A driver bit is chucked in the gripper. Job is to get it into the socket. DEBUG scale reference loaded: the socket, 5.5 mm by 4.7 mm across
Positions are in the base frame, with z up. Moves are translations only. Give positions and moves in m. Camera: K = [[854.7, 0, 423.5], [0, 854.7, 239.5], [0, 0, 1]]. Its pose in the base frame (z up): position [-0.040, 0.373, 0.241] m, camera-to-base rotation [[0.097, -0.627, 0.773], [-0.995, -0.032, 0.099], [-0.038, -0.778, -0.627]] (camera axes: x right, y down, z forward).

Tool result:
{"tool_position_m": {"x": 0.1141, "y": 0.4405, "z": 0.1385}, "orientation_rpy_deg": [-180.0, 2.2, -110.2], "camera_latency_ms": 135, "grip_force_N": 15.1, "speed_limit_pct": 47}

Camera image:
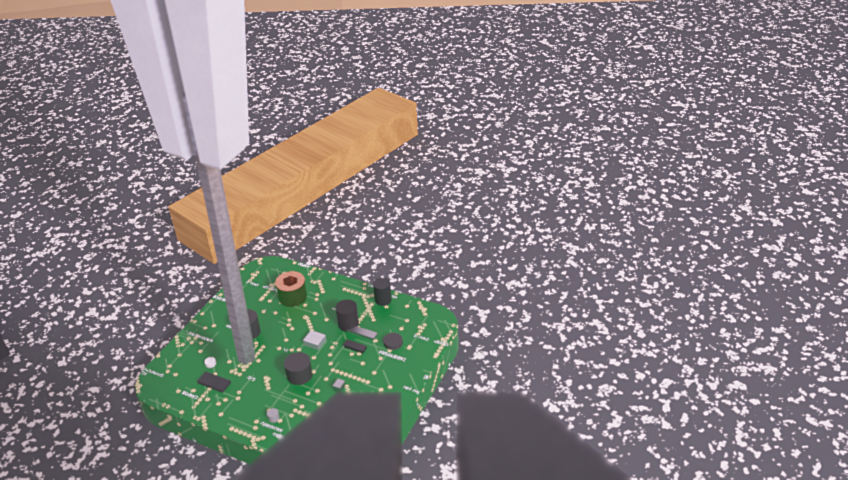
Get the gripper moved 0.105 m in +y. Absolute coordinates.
{"x": 0.1141, "y": 0.5455, "z": 0.1385}
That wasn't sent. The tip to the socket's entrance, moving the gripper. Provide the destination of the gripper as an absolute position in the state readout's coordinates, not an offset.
{"x": 0.1584, "y": 0.4400, "z": 0.1274}
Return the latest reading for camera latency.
135 ms
